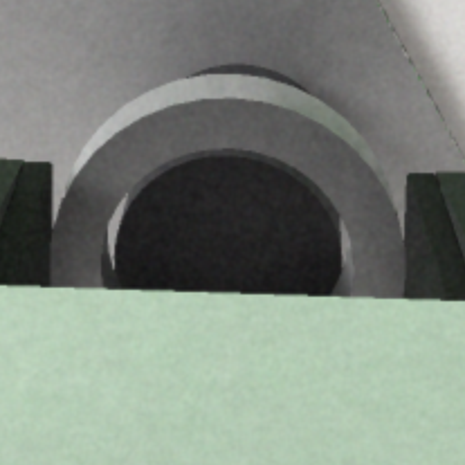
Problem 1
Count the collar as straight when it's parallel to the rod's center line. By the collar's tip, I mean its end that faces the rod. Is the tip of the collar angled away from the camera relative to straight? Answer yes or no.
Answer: yes
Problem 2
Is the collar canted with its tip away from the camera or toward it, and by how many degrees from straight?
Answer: Tip away from the camera, 2°
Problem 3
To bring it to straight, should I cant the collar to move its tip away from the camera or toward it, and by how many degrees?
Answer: Tip toward the camera, 2°
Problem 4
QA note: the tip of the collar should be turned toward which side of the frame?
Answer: Right
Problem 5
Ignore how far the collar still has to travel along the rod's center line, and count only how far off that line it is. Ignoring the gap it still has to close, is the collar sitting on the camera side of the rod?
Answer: Yes
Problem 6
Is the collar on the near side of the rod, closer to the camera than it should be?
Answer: Yes
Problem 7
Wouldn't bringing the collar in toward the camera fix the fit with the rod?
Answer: No
